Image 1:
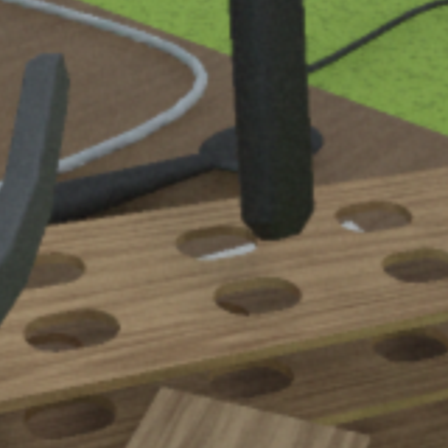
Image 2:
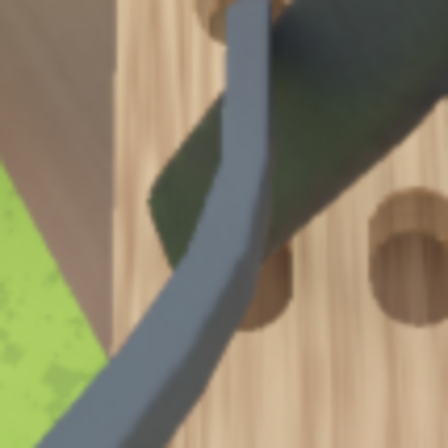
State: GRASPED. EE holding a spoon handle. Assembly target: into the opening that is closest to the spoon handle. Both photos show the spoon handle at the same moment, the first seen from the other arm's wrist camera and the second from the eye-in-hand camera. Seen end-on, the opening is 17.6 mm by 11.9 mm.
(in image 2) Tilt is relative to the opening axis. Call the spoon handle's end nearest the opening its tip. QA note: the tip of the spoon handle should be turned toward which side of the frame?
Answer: Right
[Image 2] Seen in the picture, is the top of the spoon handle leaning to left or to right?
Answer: right
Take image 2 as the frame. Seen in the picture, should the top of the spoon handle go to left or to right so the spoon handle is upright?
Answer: left
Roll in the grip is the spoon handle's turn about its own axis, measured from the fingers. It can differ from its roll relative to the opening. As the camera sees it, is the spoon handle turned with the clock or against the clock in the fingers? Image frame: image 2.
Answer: against
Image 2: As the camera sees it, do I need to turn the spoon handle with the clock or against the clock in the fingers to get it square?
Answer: with
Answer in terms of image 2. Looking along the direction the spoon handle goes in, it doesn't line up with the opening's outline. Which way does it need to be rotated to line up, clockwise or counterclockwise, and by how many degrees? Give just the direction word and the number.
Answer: clockwise 21
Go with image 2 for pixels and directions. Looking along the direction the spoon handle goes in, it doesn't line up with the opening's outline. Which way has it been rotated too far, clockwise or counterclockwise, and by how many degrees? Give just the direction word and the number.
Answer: counterclockwise 21
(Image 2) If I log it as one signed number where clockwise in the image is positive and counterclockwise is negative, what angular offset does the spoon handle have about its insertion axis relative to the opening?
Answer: -21°
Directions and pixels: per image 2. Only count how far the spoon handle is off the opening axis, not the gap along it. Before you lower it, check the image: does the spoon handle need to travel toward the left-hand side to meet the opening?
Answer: No
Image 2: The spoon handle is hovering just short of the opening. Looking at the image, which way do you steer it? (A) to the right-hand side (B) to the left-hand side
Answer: A
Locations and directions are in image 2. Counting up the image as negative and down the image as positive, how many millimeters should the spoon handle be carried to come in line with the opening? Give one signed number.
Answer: -1 mm
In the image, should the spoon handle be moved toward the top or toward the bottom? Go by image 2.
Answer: Top
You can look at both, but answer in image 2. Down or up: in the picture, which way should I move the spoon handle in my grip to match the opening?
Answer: up
